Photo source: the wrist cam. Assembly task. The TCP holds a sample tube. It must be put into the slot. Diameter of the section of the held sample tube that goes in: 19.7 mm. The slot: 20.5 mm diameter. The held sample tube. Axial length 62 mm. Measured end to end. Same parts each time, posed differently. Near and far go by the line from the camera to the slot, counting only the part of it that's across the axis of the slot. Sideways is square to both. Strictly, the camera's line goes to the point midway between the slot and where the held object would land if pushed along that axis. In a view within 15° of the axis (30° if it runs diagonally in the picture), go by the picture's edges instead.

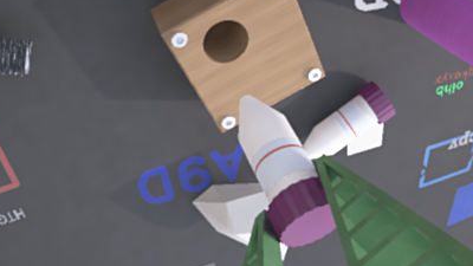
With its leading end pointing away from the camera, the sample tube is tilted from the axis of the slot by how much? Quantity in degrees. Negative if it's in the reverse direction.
-13
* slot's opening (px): (226, 41)
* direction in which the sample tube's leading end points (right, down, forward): [-0.37, -0.77, 0.52]

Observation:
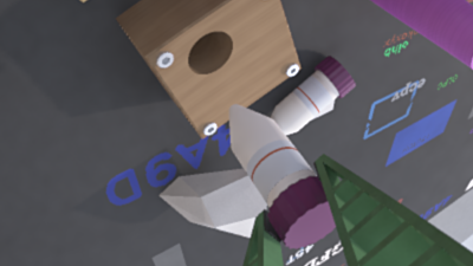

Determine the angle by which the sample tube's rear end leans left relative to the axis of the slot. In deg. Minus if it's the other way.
4

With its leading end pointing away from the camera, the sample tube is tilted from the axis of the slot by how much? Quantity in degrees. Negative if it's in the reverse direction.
4
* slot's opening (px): (210, 53)
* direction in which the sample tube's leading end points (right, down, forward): [-0.45, -0.71, 0.54]

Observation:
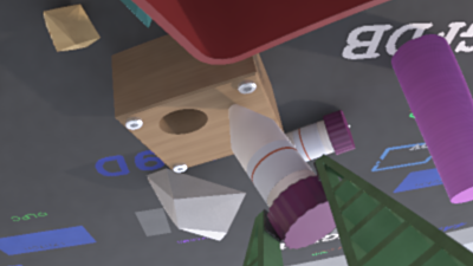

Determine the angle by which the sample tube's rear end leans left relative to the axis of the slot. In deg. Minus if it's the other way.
-17

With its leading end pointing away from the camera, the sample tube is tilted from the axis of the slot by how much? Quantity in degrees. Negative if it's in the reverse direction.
14
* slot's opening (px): (183, 122)
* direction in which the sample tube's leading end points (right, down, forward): [-0.45, -0.71, 0.54]

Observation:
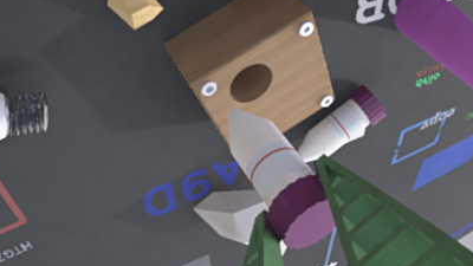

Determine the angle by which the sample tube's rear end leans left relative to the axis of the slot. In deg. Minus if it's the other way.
-1

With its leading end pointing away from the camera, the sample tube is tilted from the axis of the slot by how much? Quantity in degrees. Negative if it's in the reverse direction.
2
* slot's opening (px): (251, 83)
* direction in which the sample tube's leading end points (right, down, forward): [-0.46, -0.68, 0.57]

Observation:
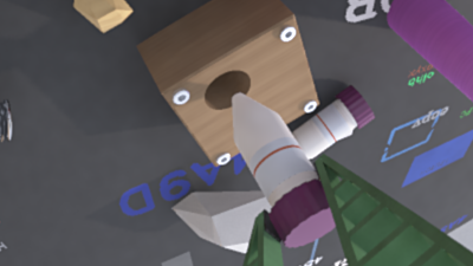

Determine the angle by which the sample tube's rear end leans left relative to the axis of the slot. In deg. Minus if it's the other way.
2

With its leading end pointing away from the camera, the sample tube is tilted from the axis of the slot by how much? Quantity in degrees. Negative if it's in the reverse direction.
-3
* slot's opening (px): (227, 90)
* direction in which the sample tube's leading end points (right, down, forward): [-0.43, -0.78, 0.45]

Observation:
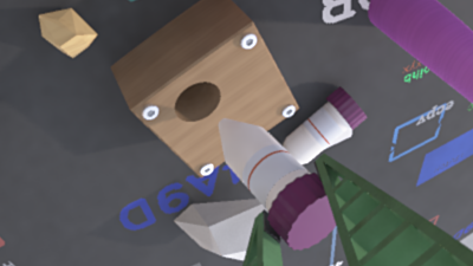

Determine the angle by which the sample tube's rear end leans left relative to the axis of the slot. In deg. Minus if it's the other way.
-7

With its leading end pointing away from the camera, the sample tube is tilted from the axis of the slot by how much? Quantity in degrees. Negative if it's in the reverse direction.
3
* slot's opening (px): (198, 102)
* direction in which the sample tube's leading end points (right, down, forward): [-0.53, -0.61, 0.60]
